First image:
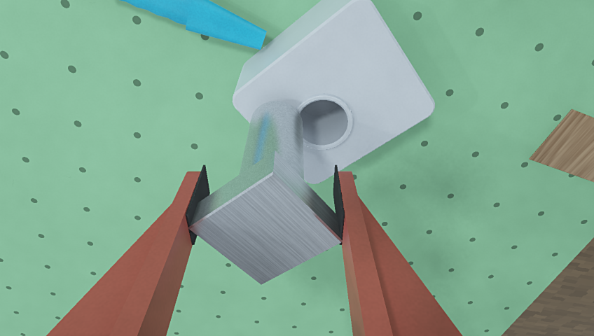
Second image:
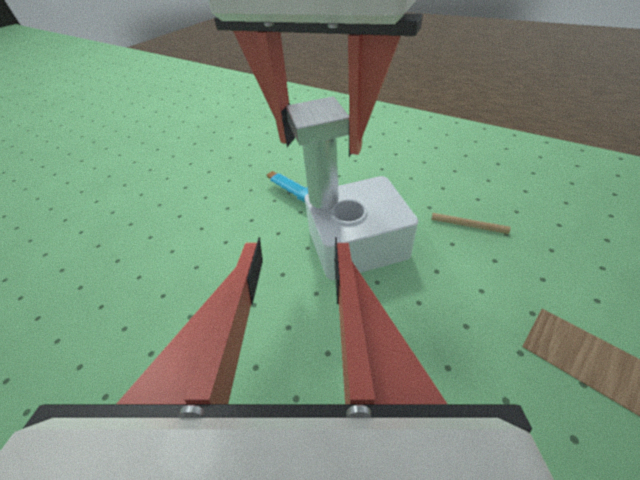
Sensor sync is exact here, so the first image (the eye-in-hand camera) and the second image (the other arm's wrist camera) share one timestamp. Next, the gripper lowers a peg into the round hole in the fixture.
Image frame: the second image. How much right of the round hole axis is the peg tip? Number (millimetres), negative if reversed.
-18.4
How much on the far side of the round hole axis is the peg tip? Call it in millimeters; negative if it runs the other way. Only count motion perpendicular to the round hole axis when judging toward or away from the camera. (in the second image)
9.7
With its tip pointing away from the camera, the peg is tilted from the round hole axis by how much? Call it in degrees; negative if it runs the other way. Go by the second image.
0
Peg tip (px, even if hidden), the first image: [276, 122]
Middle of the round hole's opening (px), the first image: [322, 124]
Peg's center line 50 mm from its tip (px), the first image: [270, 192]
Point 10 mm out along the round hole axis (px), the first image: [323, 135]
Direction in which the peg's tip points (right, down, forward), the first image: [0.00, -0.57, 0.82]
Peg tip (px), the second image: [324, 200]
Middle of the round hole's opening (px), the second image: [348, 210]
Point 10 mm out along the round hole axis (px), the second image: [348, 199]
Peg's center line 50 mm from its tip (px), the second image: [319, 141]
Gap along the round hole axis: 2.4 mm
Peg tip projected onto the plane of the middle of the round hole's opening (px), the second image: [324, 203]
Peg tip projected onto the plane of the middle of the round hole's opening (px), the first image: [277, 120]
